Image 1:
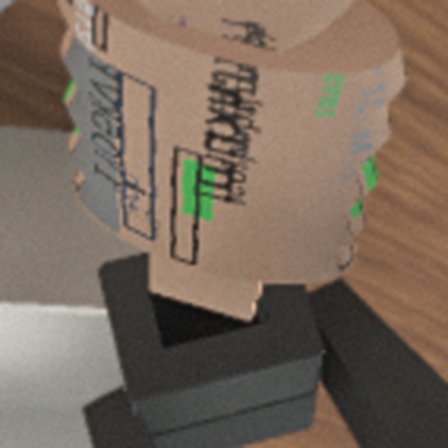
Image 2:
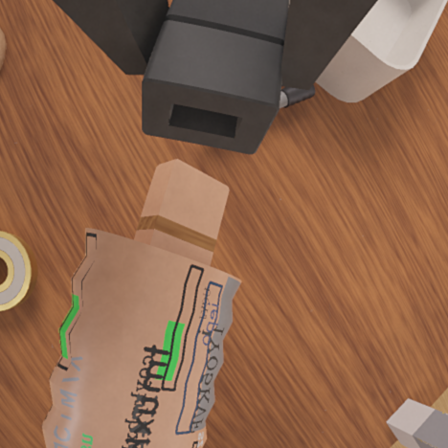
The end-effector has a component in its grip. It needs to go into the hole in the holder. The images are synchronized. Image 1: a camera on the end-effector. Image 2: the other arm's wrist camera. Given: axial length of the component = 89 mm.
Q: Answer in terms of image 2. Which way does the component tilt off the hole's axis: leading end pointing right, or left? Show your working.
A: Leading end at [194, 175]
30 mm back along its center line: [146, 361]
If it were straight, that would be at [166, 367]
The difference has a component of 21.6 px left
At about 6.8 px/mm, that's 21.6 / 6.8 = 3.2 mm
Its back end leans asin(3.2 / 30) = 6° that way, so its leading end points right
=> right
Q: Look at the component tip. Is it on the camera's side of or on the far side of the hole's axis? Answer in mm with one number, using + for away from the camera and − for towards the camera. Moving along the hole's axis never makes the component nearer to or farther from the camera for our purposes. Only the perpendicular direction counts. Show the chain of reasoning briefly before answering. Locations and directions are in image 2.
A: Image 2: leading end at [194, 175], hole at [204, 121]
Image 1: leading end at [208, 285], hole at [208, 307]
Let g be the gap along the axis, d the offset away from image 2's camera, and s the offset to the right in image 2
s ≈ 0.1 mm
In image 2 it looks 8.8 mm out along the axis: 0.83 g + 0.56 d = 8.8
In image 1 it looks 2.3 mm out along the axis: 0.35 g + 0.93 d - 0.15 s = 2.3
Solving: g = 12.0 mm, d = -2.0 mm
=> -2.0
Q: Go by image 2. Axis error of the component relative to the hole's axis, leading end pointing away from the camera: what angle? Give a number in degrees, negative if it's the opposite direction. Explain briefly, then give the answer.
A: If it were straight, the component would be seen about 64° from end-on
It's seen about 70° from end-on
Its back end leans 70 - 64 = 6° away from the camera, so its leading end points towards the camera
=> -6
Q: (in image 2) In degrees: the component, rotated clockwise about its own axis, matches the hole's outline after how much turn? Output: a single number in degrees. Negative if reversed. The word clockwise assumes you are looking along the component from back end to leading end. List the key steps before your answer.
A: Across its leading end, its midline runs from [167, 161] to [218, 188]
Matched to the hole, that would run from [162, 166] to [225, 184]
So it's rolled about 32° clockwise
=> -32
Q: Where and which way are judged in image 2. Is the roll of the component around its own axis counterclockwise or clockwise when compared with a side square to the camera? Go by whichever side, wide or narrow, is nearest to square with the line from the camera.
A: clockwise
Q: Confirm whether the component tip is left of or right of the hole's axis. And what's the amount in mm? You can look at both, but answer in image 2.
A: right, 0.1 mm
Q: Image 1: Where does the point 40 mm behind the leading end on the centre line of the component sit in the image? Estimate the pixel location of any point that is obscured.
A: [227, 45]
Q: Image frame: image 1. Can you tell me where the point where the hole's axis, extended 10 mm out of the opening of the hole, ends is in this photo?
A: [204, 275]
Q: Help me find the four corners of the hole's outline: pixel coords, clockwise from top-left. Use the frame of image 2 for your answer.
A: [170, 103], [242, 117], [234, 138], [168, 125]
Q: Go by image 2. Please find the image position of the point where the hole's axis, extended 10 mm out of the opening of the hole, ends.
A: [194, 170]
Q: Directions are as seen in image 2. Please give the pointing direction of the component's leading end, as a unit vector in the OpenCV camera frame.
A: [0.21, -0.95, 0.23]
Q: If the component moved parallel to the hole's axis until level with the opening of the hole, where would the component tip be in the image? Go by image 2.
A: [205, 115]
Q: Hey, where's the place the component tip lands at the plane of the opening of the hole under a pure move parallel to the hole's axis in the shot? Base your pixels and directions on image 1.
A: [213, 322]
